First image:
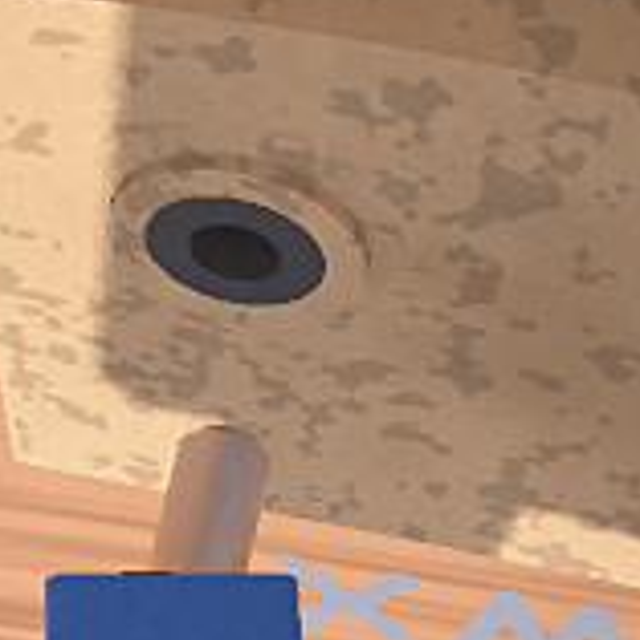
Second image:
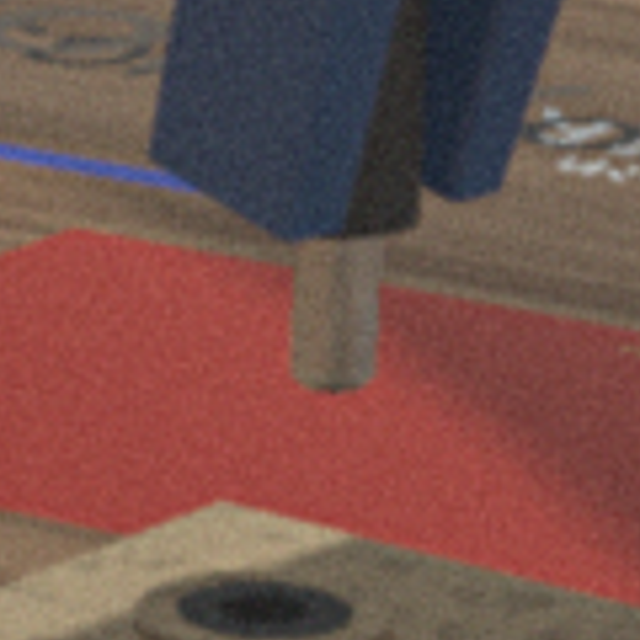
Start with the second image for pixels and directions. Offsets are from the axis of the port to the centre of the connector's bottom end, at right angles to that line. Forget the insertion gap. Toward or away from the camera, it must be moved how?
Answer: Toward the camera
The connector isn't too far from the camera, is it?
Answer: Yes, it is.
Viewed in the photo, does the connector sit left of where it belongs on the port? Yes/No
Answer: No
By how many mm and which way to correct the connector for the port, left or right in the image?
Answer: 4 mm left
